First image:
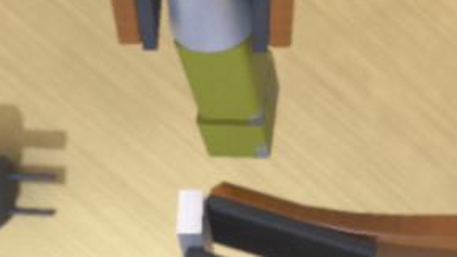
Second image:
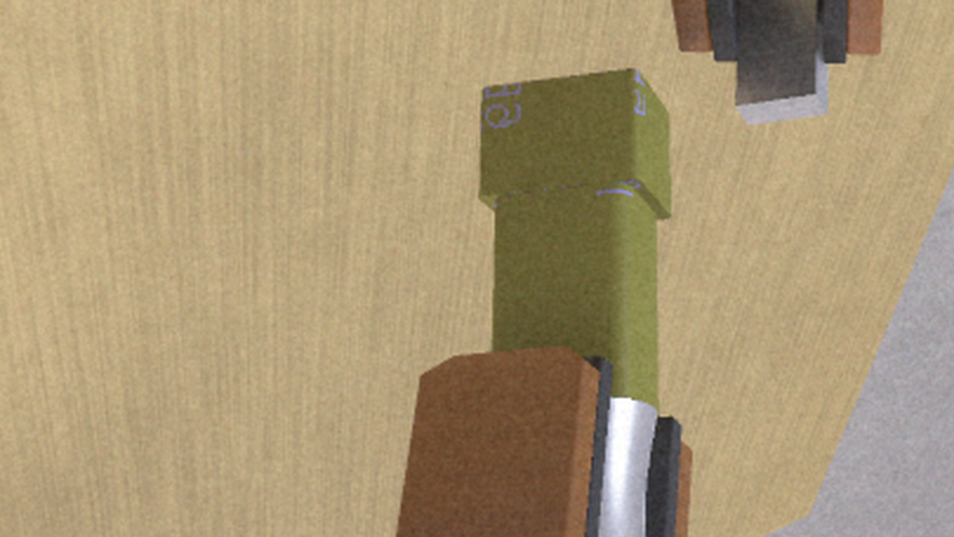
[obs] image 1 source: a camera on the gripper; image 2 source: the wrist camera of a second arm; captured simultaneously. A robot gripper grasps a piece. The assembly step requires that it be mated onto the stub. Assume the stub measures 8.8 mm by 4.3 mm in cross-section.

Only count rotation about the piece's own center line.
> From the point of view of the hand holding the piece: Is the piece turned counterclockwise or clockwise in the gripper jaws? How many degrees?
clockwise, 6°
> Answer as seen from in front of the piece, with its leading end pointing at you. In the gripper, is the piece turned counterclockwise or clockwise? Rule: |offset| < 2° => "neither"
counterclockwise
